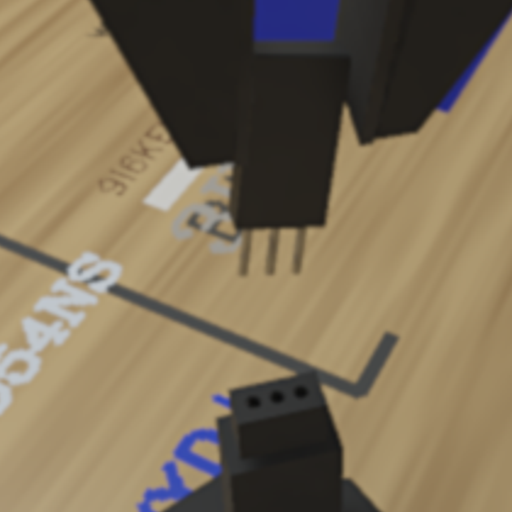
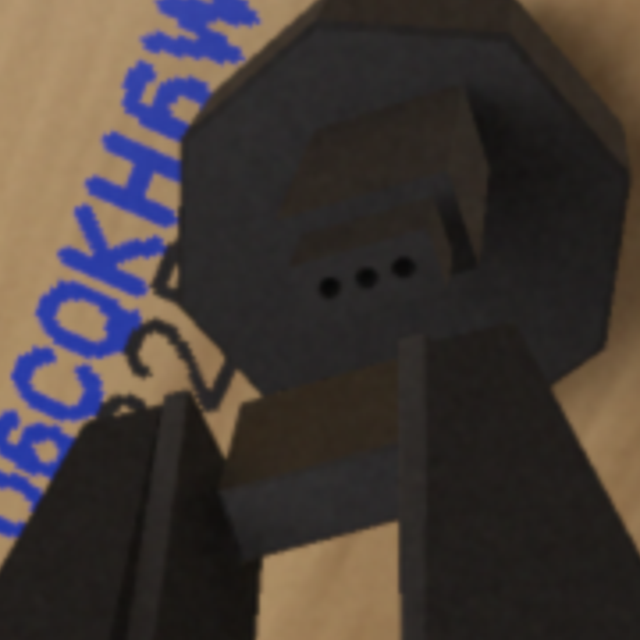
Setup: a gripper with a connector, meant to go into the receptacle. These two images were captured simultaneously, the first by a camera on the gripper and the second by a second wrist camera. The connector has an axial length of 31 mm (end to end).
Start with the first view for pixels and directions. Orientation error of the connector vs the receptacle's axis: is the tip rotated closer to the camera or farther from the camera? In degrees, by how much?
closer, 13°

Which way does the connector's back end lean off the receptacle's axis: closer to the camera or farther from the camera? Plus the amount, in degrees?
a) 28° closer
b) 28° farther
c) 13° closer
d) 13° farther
d

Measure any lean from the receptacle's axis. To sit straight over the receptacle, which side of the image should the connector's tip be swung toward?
Right

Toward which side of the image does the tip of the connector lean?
Left

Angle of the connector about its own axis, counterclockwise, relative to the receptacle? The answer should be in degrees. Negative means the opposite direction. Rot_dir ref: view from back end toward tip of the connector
-2

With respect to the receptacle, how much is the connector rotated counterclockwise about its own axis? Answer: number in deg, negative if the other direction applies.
-2

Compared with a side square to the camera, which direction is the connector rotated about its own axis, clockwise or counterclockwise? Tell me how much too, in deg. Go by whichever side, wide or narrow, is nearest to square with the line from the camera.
counterclockwise, 17°

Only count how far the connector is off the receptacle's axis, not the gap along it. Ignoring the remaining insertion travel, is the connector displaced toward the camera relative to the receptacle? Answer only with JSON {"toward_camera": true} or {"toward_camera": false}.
{"toward_camera": false}

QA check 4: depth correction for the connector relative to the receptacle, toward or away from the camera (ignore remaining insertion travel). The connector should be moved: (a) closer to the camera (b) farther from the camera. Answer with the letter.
a

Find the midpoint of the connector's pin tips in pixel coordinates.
[269, 272]

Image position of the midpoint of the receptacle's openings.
[277, 396]

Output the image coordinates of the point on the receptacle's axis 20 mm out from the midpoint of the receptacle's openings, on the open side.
[274, 303]

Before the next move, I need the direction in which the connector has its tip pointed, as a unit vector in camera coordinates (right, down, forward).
[-0.10, 0.88, 0.46]

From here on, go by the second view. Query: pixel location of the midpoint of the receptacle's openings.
[367, 278]

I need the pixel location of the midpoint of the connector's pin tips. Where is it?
[327, 386]

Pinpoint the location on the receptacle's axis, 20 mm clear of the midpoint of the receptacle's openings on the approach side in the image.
[342, 372]

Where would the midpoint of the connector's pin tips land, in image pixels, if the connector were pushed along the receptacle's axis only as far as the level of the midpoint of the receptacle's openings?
[359, 268]

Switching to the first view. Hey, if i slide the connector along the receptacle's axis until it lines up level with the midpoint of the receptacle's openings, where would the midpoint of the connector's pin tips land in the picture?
[273, 390]

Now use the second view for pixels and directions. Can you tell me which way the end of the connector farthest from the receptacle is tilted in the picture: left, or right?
Right

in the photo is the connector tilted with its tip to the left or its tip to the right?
left
